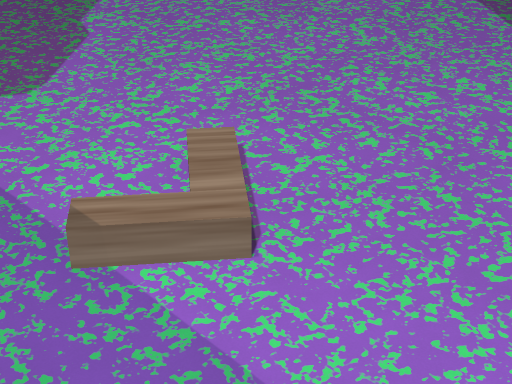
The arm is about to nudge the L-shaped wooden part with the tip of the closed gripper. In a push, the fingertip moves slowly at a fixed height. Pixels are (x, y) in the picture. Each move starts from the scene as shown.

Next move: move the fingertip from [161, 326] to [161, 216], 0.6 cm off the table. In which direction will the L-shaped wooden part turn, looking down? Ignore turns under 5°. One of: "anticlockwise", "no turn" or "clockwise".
clockwise

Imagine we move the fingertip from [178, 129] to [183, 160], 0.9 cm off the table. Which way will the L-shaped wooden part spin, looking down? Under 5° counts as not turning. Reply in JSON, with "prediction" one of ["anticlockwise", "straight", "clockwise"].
{"prediction": "straight"}

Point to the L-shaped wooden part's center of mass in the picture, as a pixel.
[187, 201]

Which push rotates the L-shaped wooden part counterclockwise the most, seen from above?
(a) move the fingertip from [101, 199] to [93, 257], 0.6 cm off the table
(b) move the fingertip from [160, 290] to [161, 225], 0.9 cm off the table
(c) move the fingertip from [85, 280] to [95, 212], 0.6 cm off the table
(a)

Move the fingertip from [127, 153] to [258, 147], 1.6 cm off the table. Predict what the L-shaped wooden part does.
It slides, and turns clockwise by about 35° (seen from above).

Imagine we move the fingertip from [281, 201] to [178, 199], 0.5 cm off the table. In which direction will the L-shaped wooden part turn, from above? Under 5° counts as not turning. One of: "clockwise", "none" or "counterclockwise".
counterclockwise

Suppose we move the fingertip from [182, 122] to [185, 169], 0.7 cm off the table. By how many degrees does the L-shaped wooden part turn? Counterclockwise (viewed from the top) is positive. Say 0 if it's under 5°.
0

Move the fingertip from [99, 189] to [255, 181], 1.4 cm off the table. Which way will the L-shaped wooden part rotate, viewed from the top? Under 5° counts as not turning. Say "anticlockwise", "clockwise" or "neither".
clockwise

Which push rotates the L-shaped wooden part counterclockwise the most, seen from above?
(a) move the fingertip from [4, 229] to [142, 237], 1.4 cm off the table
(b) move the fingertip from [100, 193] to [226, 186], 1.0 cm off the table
(a)
